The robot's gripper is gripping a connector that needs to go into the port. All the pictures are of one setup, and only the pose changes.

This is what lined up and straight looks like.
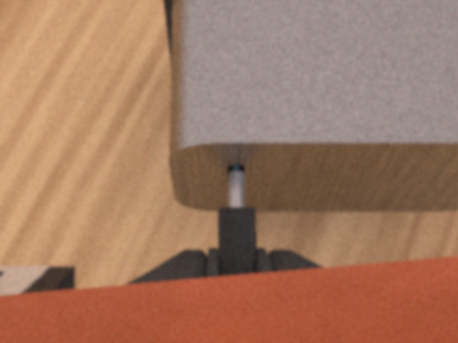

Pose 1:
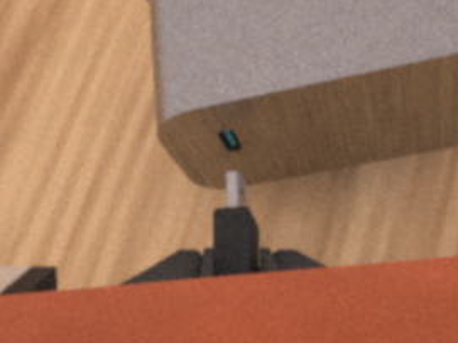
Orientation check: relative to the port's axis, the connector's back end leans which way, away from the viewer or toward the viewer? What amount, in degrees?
2.9° away

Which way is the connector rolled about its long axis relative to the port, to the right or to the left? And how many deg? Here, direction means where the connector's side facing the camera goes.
3.1° right

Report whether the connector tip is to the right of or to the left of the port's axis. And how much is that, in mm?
0 mm
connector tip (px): x=236, y=178

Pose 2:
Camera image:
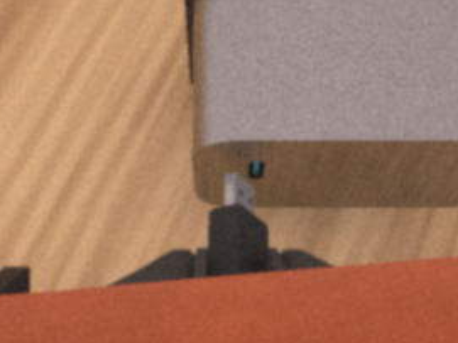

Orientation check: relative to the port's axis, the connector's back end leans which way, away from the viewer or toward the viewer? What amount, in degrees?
6.3° toward

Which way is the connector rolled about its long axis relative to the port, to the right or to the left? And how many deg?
31.2° left

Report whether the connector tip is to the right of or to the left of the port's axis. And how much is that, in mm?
3 mm left
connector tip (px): x=239, y=181

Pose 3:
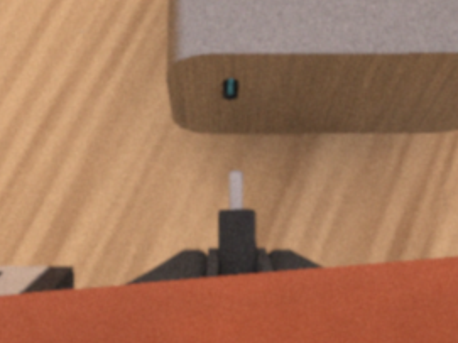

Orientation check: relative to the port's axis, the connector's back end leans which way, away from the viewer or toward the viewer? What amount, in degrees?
2.9° away

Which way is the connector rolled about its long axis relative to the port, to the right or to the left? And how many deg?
0.0°

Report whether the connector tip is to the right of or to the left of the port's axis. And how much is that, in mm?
1 mm right
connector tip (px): x=235, y=177

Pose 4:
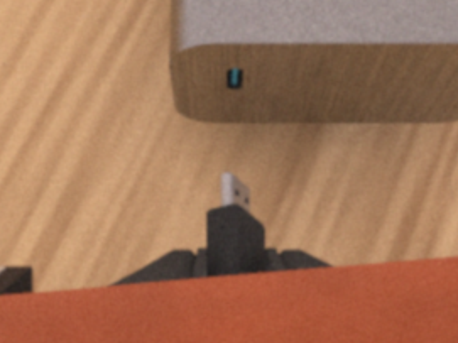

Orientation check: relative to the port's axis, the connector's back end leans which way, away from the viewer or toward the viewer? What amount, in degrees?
9.9° toward

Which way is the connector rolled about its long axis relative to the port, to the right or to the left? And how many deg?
29.6° left

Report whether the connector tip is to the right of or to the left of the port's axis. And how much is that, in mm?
0 mm
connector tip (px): x=235, y=181

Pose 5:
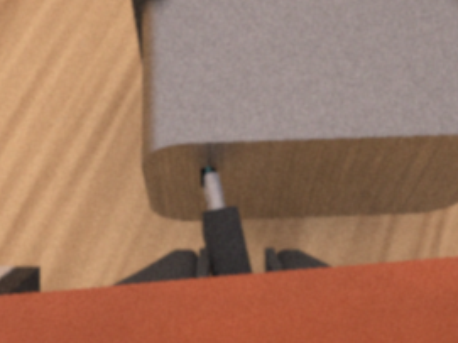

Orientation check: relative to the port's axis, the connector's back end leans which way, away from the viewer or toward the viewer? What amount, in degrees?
4.3° away

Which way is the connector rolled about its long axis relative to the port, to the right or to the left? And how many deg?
0.3° right

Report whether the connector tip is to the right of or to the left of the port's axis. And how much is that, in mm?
0 mm
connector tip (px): x=210, y=180

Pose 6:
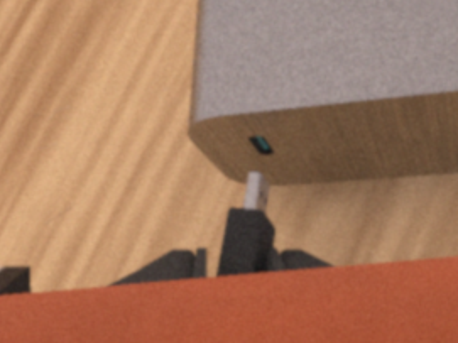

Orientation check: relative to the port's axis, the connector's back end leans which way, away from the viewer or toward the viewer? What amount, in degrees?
2.0° away

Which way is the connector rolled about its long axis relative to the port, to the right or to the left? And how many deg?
4.0° right

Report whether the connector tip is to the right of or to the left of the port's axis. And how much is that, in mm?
0 mm
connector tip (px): x=259, y=179

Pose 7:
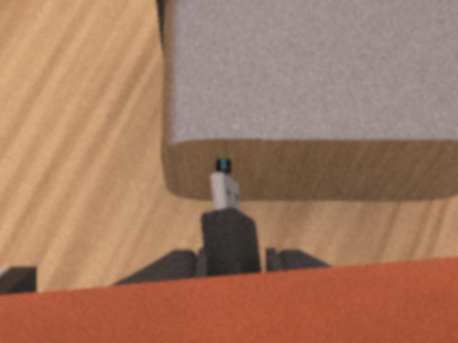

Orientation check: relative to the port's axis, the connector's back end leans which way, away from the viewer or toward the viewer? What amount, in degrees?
0.1° away

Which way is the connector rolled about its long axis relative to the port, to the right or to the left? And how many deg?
24.6° left

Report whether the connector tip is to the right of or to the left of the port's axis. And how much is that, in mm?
0 mm
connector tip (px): x=224, y=178
